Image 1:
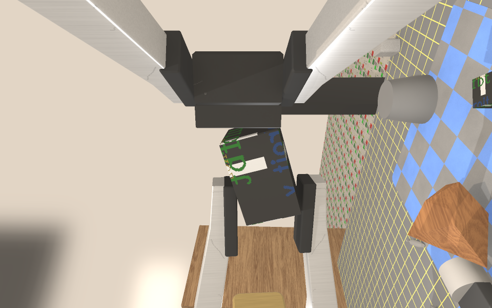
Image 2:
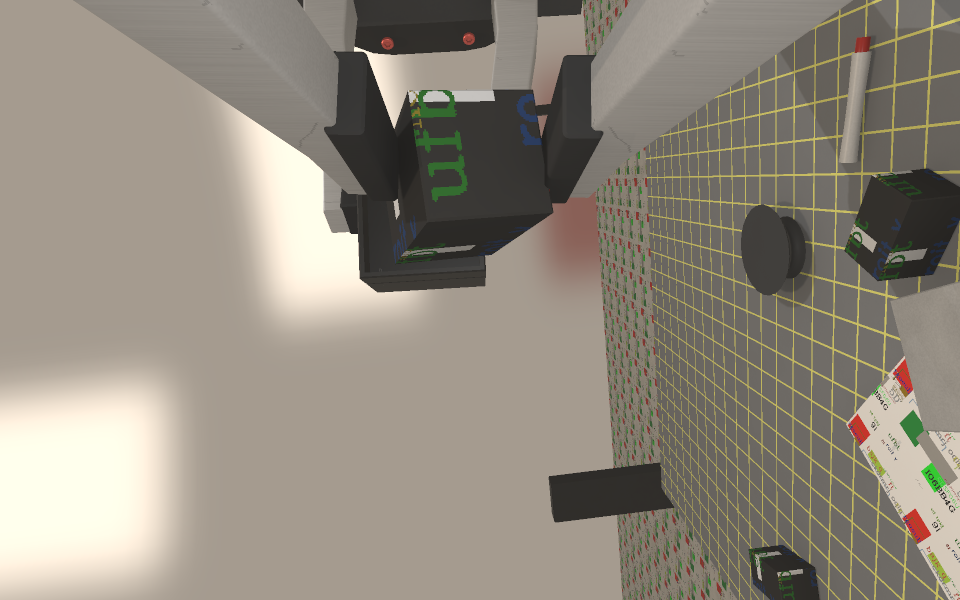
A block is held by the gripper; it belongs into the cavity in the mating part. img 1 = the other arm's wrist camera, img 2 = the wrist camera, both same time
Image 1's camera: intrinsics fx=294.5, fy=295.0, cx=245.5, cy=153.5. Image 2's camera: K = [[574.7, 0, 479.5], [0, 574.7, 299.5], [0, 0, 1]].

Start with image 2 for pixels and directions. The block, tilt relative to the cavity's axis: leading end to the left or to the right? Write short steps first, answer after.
Leading end at (437, 211)
30 mm back along its center line: (468, 170)
If it were straight, that would be at (426, 170)
The difference has a component of 40.9 px to the right
At about 4.9 px/mm, that's 40.9 / 4.9 = 8.3 mm
Its tail end leans asin(8.3 / 30) = 16° that way, so its leading end points to the left
So: left
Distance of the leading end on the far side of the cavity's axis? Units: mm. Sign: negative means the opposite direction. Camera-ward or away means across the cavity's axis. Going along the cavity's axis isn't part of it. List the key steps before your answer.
Image 2: leading end at (437, 211), cavity at (419, 212)
Image 1: leading end at (250, 129), cavity at (239, 120)
Let g be the gap along the axis, d the offset away from image 2's camera, and s the offset to the right in image 2
s ≈ 4.4 mm
In image 2 it looks -1.2 mm out along the axis: 0.29 g + 0.96 d - 0.05 s = -1.2
In image 1 it looks 3.9 mm out along the axis: 0.98 g + 0.18 d + 0.05 s = 3.9
Solving: g = 4.2 mm, d = -2.3 mm
So: -2.3
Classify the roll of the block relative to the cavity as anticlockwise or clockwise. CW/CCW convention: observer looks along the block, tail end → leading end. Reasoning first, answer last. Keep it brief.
Across its leading end, its midline runs from (389, 214) to (481, 208)
Matched to the cavity, that would run from (389, 210) to (482, 212)
So it's rolled about 5° anticlockwise
So: anticlockwise
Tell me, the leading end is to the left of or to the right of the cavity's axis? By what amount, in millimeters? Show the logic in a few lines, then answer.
Leading end at (437, 211), cavity at (419, 212)
Gap along the axis ≈ 4.1 mm
Pushed straight in, it lands at (438, 216)
Its miss has a component of 16.7 px to the right
Scale that way ≈ 3.82 px/mm
Offset = 16.7 / 3.82 = 4.4 mm
So: right, 4.4 mm
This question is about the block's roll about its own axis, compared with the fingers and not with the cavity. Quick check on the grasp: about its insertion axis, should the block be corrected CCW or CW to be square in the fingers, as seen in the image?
CW
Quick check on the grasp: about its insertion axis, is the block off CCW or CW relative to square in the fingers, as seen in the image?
CCW
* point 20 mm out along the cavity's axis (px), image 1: (239, 163)
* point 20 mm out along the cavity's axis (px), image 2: (410, 188)
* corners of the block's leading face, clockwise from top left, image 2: (383, 168), (474, 163), (488, 253), (396, 262)
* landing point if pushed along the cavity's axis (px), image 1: (250, 119)
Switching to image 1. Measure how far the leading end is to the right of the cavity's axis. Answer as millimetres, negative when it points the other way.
+4.8
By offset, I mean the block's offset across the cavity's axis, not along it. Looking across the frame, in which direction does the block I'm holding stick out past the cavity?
To the right.
